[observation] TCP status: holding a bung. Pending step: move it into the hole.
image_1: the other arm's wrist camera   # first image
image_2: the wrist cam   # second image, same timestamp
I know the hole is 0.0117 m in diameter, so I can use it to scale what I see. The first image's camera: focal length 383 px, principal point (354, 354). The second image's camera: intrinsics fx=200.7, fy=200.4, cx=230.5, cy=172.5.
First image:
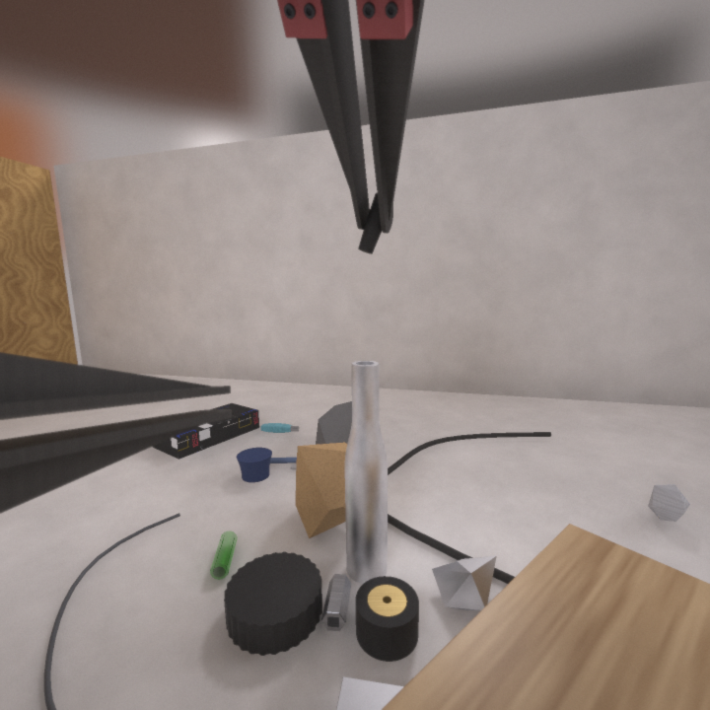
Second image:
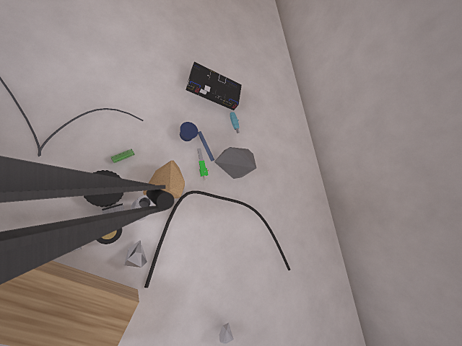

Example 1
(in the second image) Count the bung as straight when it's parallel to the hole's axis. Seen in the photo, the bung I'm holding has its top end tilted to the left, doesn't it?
No

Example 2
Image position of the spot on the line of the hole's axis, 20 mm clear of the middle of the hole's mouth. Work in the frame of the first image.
(364, 331)

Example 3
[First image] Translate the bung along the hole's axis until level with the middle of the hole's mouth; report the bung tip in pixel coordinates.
(366, 362)

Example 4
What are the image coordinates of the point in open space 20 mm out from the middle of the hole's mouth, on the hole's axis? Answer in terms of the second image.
(146, 200)

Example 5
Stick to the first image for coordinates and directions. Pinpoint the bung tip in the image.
(365, 251)

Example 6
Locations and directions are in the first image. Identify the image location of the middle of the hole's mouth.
(365, 363)

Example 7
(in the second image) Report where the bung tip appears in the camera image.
(152, 193)

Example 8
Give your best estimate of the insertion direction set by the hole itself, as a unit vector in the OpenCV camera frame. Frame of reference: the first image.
[0.01, 0.98, 0.18]

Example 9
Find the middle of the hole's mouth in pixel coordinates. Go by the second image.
(144, 202)

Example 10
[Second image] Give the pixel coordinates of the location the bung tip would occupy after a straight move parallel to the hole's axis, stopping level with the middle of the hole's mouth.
(146, 202)

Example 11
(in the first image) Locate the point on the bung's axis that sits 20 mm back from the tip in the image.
(376, 219)

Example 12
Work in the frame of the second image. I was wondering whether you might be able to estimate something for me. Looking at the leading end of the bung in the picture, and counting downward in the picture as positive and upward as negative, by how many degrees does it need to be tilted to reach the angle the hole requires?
+17.0°

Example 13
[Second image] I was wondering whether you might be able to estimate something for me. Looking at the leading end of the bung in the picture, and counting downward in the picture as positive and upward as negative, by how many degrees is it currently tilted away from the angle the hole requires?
-17.0°
